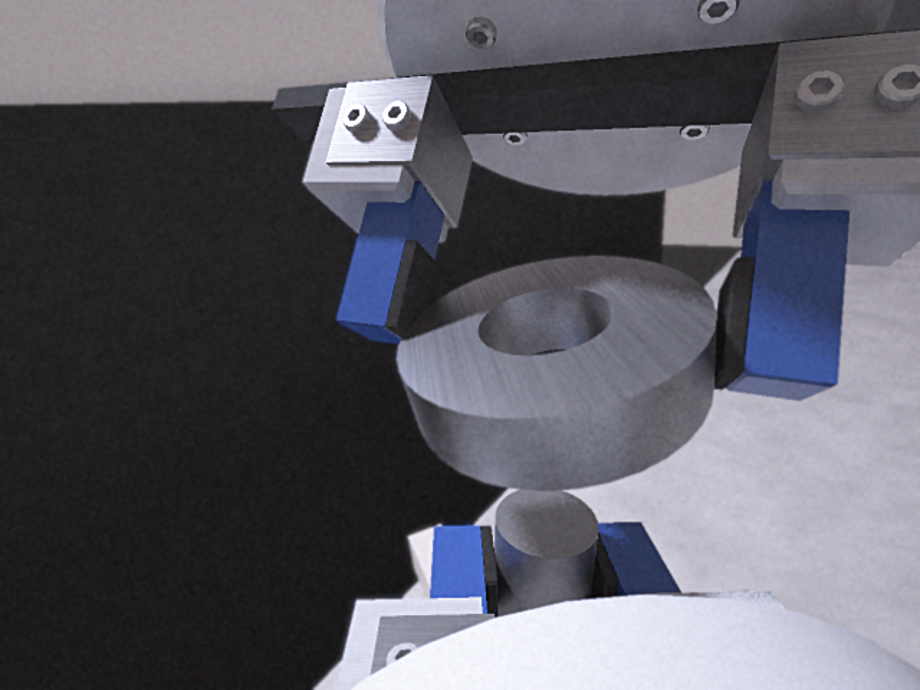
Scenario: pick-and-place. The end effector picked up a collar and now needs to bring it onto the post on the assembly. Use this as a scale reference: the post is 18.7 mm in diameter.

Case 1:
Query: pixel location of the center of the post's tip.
(545, 519)
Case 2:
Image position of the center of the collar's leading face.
(554, 382)
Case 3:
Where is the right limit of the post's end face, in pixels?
(598, 526)
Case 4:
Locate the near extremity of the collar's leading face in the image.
(553, 492)
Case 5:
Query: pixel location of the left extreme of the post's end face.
(495, 512)
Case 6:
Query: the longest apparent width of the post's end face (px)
104 px
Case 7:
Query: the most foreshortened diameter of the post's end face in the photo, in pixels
70 px
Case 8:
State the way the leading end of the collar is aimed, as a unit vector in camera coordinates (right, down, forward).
[0.24, 0.84, 0.49]
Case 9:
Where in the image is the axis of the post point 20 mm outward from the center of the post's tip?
(552, 425)
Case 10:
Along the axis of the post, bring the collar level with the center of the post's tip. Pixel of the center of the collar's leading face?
(545, 516)
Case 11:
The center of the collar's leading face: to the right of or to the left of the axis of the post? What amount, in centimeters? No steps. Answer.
Left, 0.01 cm
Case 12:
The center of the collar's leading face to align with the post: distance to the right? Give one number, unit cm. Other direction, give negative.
0.01
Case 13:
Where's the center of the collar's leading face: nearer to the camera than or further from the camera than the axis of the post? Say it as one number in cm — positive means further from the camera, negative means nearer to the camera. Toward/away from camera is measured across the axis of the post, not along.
0.07
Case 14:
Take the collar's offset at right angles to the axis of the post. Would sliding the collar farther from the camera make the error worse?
Yes
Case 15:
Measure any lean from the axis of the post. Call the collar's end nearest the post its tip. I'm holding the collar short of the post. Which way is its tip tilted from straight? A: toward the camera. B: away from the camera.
B
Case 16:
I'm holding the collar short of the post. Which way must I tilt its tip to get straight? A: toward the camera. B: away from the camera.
A
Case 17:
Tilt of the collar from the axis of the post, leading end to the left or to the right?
Right
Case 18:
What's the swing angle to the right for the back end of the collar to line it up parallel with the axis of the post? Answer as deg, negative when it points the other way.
11
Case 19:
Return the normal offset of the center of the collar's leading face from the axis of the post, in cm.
0.07 cm
